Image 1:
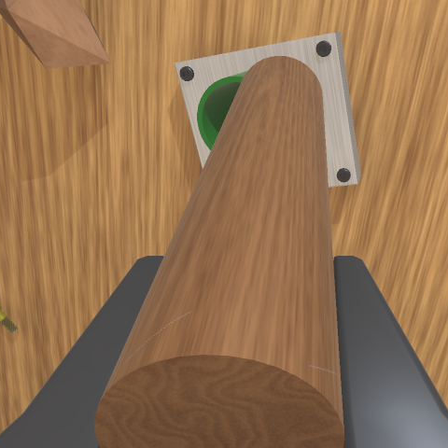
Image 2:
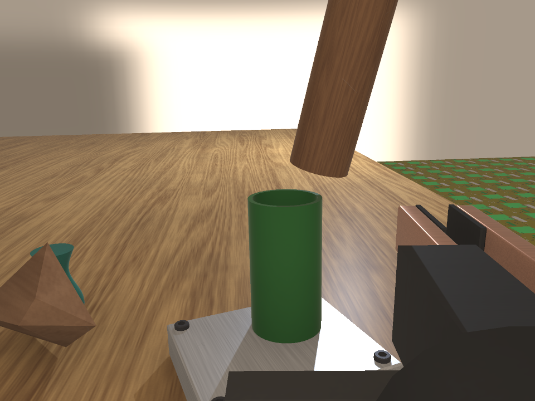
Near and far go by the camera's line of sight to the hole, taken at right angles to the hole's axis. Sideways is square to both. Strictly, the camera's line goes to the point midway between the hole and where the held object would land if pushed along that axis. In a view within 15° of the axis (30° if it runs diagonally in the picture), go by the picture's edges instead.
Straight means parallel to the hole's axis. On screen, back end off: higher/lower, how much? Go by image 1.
Lower, 13°
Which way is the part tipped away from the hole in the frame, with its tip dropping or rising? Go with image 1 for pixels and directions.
rising
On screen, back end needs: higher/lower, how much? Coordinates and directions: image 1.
Higher, 13°
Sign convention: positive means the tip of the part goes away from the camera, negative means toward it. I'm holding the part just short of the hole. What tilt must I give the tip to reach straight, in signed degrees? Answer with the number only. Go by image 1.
-6
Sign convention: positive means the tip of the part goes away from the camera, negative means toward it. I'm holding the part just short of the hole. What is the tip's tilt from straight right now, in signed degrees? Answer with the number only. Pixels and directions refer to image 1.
6
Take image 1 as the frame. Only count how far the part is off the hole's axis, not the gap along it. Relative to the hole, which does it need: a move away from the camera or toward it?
away
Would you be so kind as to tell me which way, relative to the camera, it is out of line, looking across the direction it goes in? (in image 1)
Toward the camera
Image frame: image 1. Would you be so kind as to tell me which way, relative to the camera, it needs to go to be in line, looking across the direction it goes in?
Away from the camera
